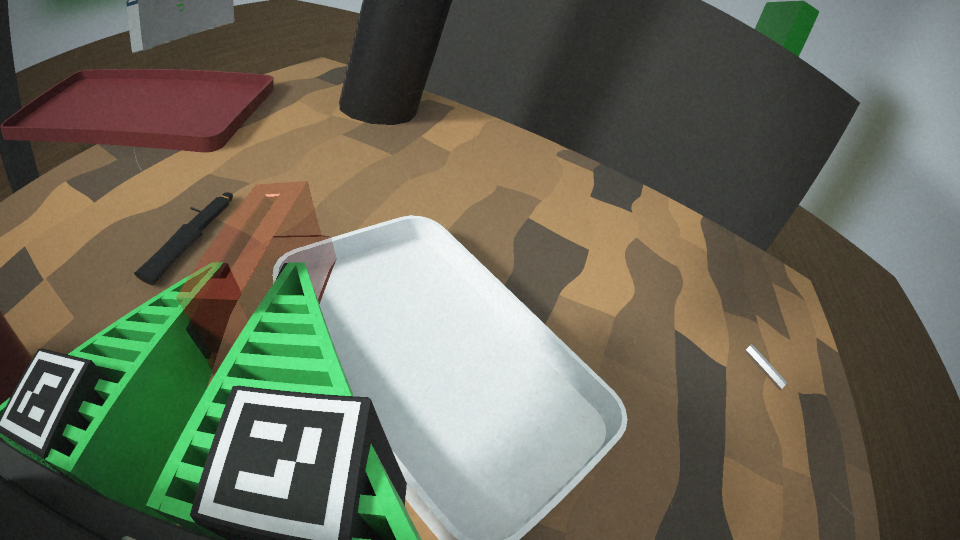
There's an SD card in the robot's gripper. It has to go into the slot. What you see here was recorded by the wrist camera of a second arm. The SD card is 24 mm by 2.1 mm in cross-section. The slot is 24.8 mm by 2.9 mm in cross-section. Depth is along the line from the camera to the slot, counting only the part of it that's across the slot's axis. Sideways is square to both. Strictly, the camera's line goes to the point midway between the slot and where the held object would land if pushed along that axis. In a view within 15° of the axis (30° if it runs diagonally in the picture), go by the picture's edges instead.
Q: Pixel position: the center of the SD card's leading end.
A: (189, 34)

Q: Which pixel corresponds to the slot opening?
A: (247, 231)

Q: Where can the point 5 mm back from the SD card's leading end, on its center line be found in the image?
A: (186, 2)

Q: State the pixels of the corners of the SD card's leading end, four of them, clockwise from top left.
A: (132, 54), (224, 24), (234, 22), (143, 51)

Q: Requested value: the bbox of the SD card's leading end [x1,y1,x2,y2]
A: [132, 22, 234, 54]

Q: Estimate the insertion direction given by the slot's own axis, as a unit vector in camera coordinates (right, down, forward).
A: [0.00, 0.76, 0.65]

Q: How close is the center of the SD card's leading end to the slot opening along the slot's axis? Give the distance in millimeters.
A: 36.1 mm

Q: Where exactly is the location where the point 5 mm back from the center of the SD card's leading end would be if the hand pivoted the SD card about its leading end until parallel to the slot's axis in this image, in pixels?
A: (183, 3)

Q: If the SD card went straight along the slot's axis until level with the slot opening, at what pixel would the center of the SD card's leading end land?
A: (246, 231)

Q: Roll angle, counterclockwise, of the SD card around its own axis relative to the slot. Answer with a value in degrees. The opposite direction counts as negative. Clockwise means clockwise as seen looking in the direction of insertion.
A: 0.0

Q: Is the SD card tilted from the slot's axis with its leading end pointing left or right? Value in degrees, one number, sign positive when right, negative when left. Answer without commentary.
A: -5.7

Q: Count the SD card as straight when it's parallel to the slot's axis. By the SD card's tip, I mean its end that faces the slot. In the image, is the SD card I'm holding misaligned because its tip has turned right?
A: No
